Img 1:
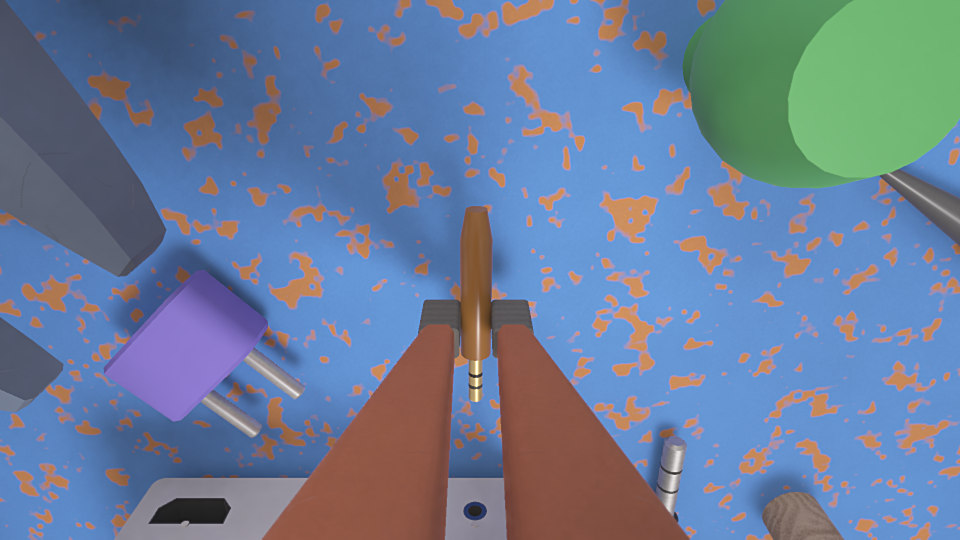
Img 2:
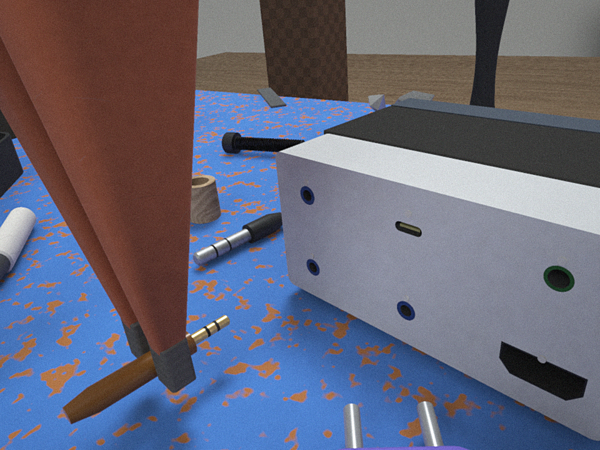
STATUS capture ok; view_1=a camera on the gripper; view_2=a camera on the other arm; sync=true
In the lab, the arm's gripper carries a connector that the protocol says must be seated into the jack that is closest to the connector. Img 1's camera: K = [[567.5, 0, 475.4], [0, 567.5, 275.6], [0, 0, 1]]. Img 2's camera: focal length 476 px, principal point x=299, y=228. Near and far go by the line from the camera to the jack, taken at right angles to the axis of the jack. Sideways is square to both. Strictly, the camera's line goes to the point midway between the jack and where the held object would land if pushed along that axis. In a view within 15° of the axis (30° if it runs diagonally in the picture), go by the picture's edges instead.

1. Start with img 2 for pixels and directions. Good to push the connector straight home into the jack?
Yes. It's lined up and straight, so slide it straight in.
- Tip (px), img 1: x=475, y=399
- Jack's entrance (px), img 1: x=475, y=510
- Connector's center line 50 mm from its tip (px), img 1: x=476, y=212
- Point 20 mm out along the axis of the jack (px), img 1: x=475, y=456
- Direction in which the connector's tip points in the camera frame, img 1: [0.00, 0.91, 0.41]
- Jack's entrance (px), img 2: x=313, y=267
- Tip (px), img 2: x=227, y=319
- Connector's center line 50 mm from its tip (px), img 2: x=70, y=414
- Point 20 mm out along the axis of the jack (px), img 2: x=272, y=292
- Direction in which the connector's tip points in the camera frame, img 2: [0.72, -0.37, 0.59]
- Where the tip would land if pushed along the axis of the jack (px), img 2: x=312, y=267
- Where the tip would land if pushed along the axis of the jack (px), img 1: x=475, y=510

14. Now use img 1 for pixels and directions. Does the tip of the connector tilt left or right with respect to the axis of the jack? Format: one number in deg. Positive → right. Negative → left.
0

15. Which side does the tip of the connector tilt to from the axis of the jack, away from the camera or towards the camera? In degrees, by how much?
0°
